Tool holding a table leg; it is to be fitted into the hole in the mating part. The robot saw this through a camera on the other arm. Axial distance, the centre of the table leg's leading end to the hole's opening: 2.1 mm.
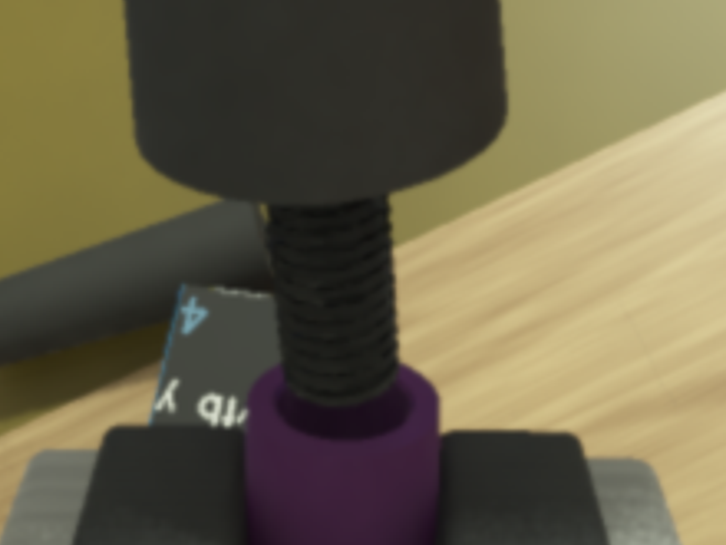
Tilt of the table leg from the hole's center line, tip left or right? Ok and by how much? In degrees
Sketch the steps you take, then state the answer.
Tip at (341, 371)
20 mm back along its center line: (319, 96)
If it were straight, that would be at (346, 83)
The difference has a component of 26.5 px left
At about 16.13 px/mm, that's 26.5 / 16.13 = 1.6 mm
Its back end leans asin(1.6 / 20) = 5° that way, so its tip points right
Answer: 5° right
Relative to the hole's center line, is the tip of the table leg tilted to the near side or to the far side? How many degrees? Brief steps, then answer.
Tip at (341, 371)
20 mm back along its center line: (319, 96)
If it were straight, that would be at (346, 83)
The difference has a component of 10.7 px to the near side
At about 5.32 px/mm, that's 10.7 / 5.32 = 2.0 mm
Its back end leans asin(2.0 / 20) = 6° that way, so its tip points to the far side
Answer: 6° to the far side
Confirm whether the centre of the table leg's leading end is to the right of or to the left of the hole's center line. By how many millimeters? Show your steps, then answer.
Tip at (341, 371), hole at (343, 400)
Gap along the axis ≈ 2.1 mm
Pushed straight in, it lands at (341, 400)
Its miss has a component of 2.9 px left
Scale that way ≈ 15.07 px/mm
Offset = 2.9 / 15.07 = 0.2 mm
Answer: 0.2 mm left
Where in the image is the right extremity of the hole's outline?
(410, 401)
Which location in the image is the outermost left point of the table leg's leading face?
(283, 374)
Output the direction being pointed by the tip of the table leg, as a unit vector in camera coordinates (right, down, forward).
[0.07, 0.94, 0.33]
